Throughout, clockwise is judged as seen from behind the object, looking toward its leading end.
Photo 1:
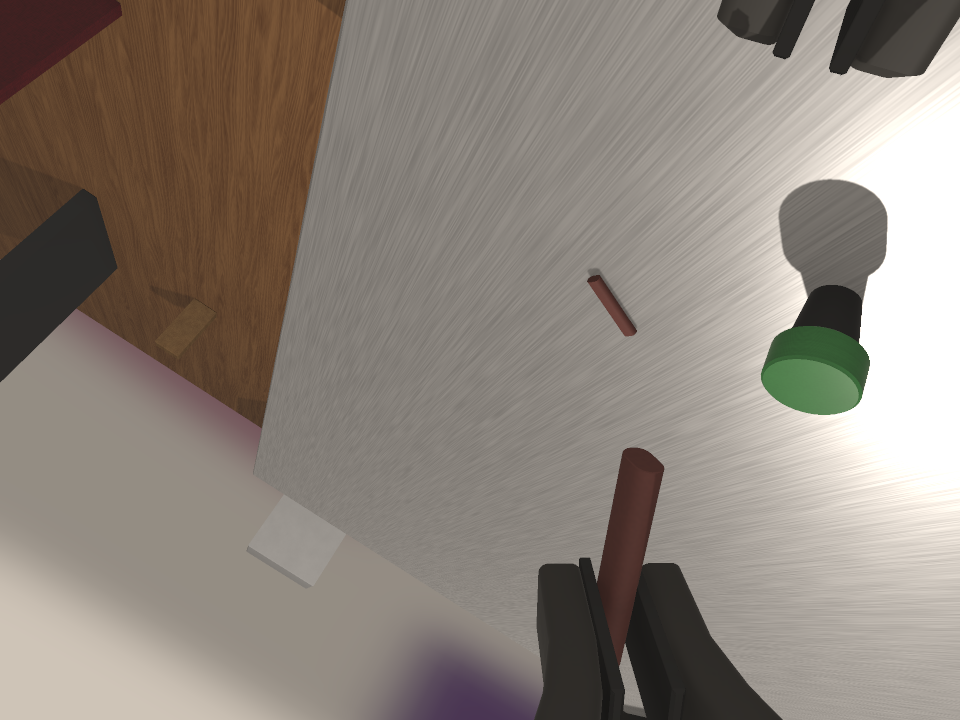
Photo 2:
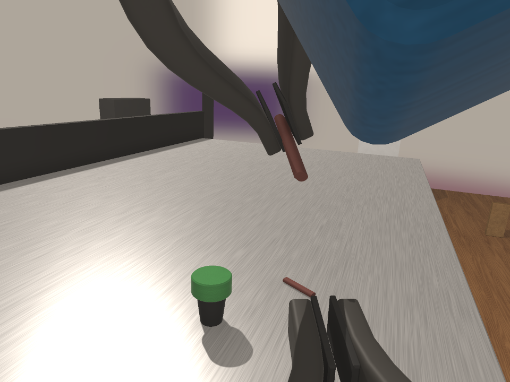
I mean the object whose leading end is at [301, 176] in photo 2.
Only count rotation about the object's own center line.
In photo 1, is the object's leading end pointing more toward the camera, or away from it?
toward
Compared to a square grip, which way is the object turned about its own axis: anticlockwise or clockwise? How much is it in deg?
clockwise, 19.6°
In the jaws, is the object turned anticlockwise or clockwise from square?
clockwise
